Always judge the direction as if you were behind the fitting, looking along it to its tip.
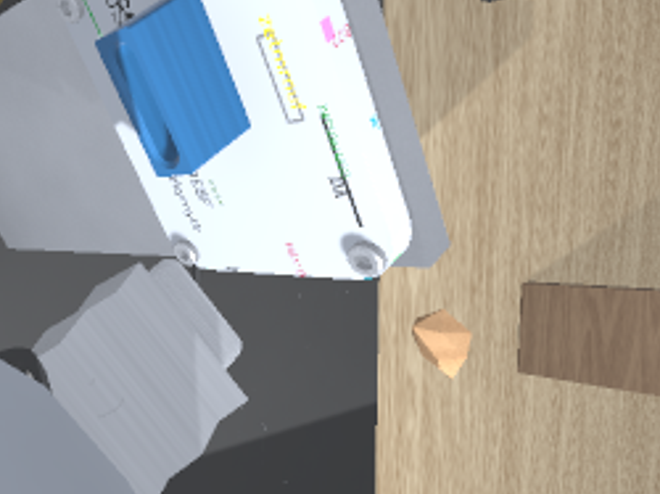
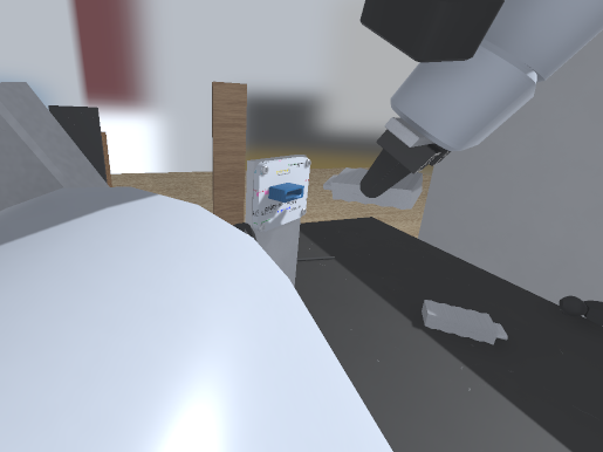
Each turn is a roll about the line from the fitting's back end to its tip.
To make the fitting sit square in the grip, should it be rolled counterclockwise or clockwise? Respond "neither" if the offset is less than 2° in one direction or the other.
Clockwise
